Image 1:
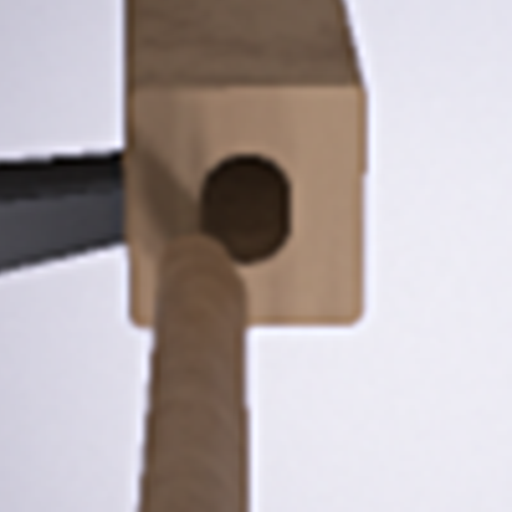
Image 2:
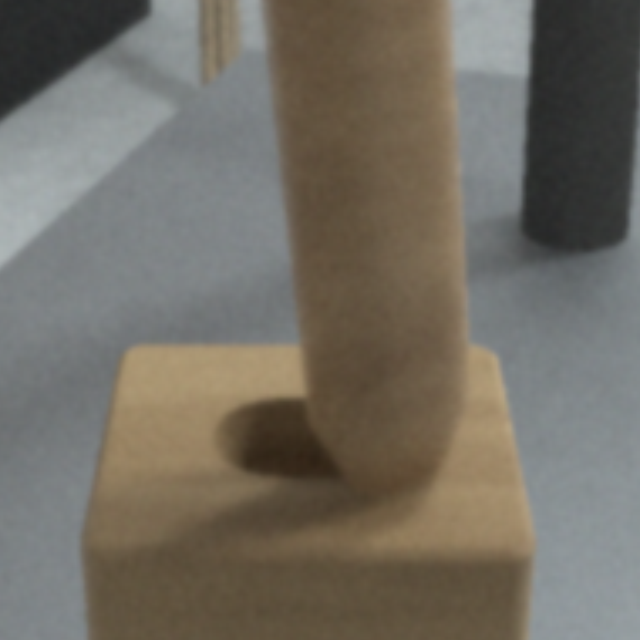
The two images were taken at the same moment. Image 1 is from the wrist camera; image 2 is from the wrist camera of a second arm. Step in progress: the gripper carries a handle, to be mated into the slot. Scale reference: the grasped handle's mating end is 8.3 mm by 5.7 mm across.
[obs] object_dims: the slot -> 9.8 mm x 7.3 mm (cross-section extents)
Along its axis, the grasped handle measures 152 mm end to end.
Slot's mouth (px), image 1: (246, 209)
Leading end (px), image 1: (203, 262)
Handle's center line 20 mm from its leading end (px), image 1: (199, 369)
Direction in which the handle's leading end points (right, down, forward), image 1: [0.05, -0.26, 0.96]
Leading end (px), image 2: (395, 469)
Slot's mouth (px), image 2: (307, 436)
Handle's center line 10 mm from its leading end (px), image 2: (381, 298)
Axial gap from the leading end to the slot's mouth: 0.4 mm
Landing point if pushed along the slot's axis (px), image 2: (395, 475)
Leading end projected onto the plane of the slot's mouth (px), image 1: (202, 260)

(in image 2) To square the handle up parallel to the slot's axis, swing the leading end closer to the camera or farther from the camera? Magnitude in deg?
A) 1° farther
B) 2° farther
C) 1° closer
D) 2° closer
D

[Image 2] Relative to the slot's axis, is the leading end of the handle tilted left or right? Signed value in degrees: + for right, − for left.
+5

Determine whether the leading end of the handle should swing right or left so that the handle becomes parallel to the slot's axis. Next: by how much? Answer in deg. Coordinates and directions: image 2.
5° left

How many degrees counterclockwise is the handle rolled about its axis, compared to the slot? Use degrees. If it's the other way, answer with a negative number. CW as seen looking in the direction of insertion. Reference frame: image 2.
+30

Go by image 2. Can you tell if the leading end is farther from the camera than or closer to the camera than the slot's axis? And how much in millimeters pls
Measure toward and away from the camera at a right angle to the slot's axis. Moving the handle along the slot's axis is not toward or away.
3.3 mm closer

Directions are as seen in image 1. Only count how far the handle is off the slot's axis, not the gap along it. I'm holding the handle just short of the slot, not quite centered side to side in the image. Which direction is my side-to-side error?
Leftward.
